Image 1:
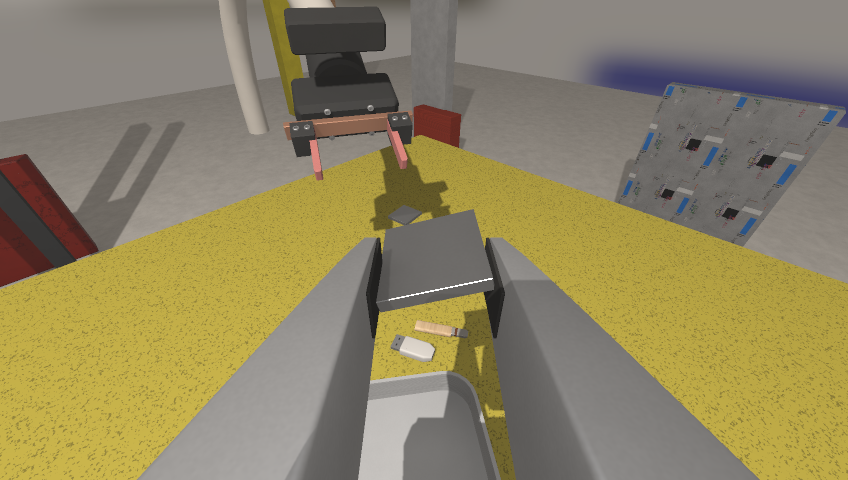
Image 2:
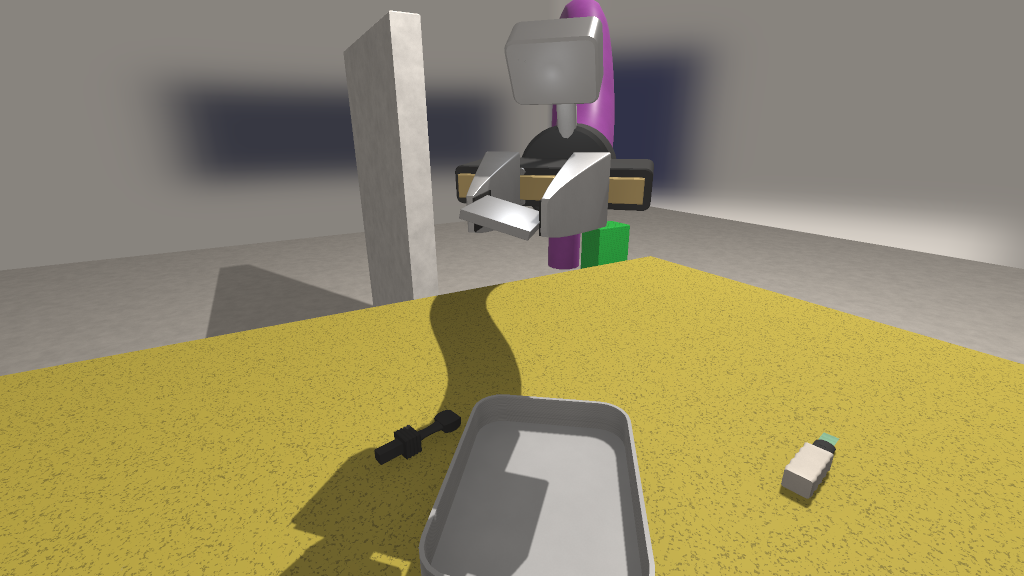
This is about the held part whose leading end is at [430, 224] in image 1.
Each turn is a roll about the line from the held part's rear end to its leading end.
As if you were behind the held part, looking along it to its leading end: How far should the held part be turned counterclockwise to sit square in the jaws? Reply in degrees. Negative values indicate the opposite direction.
-15
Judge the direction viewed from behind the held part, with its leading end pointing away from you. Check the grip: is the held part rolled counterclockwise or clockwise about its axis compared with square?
counterclockwise
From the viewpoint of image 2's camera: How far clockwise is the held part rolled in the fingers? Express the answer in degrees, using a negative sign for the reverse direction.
15
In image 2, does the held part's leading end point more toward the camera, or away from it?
toward
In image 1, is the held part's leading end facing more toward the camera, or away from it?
away
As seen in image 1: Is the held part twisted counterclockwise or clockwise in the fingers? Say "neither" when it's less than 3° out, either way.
counterclockwise
